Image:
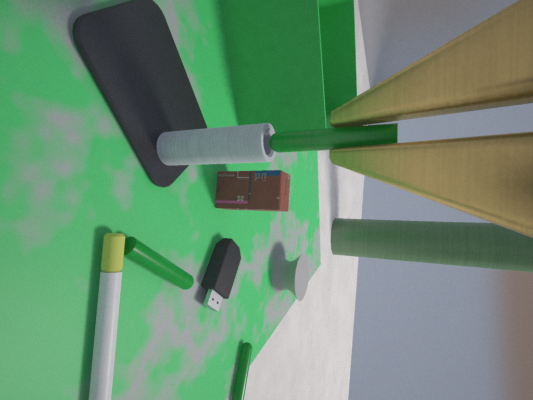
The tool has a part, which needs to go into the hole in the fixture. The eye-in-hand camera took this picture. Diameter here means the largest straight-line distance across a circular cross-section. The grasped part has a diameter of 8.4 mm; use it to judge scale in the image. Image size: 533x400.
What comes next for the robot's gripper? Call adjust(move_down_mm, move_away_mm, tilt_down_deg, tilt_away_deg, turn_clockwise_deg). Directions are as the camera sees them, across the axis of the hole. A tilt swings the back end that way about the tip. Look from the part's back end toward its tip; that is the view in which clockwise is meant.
adjust(-0.1, -0.4, 0, 0, 0)
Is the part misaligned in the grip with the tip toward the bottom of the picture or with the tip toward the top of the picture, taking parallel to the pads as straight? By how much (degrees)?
0°
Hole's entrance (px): (269, 142)
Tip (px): (270, 142)
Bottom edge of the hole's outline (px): (270, 154)
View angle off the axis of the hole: 67°
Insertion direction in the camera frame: [-0.91, -0.02, 0.41]
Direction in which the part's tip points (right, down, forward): [-0.91, -0.02, 0.41]
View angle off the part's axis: 67°
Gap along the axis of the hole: 0.2 mm
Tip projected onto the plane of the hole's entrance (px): (269, 142)
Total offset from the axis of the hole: 0.4 mm
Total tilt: 0°
